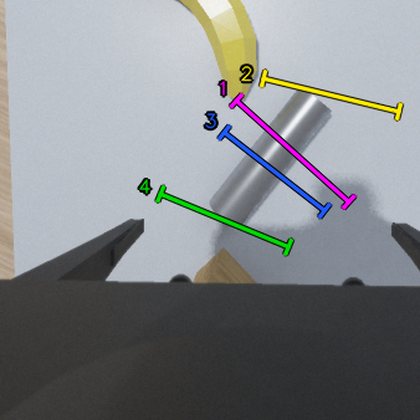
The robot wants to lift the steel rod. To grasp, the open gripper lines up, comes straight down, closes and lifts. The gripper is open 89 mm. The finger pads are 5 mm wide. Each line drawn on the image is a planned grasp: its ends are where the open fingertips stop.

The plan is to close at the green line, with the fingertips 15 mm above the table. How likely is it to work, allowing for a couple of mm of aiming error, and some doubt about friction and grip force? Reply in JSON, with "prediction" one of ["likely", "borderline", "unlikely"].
{"prediction": "unlikely"}
